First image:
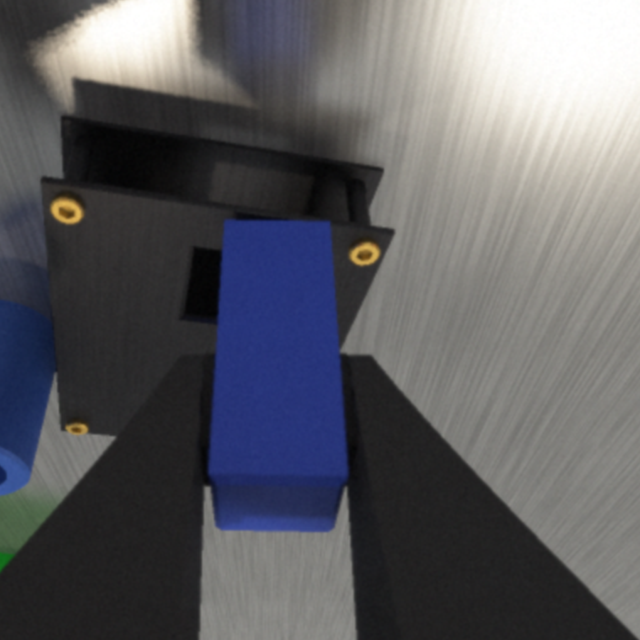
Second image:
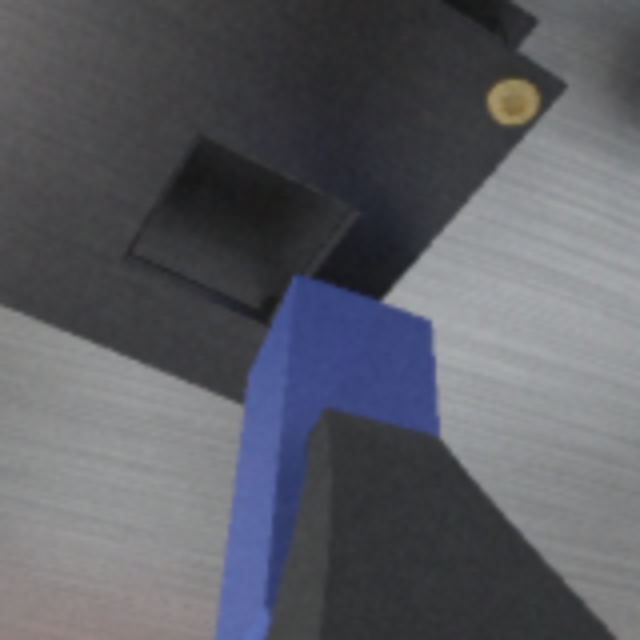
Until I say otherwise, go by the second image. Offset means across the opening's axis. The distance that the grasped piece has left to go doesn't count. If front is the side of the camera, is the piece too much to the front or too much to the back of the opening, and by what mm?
Too much to the back, 14 mm.

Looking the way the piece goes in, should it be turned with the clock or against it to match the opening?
With it

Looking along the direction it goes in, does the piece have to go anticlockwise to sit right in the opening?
No

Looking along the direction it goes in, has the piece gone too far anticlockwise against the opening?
Yes

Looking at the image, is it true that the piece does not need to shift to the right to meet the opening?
Yes
